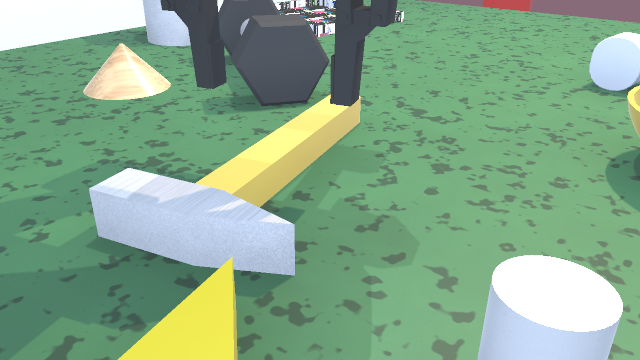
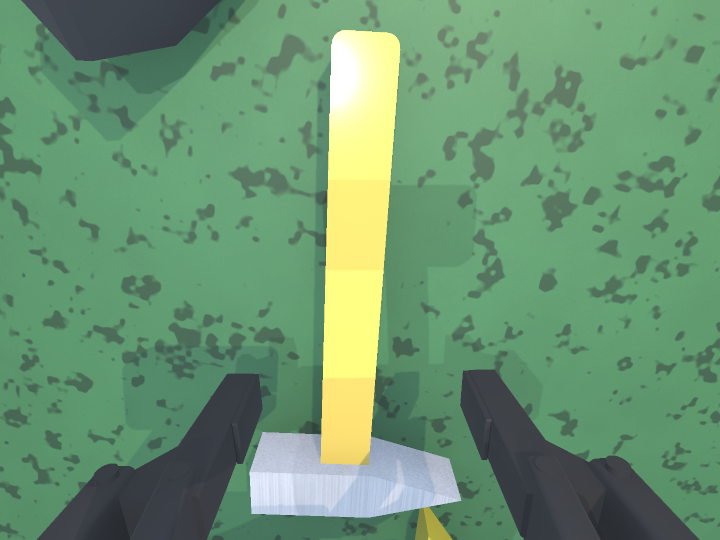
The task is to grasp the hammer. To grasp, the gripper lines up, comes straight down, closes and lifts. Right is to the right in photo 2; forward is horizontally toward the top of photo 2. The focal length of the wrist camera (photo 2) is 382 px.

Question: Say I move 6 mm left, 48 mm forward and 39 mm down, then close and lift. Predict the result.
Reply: It swings in the fingers, since they grip too far from its center of mass.
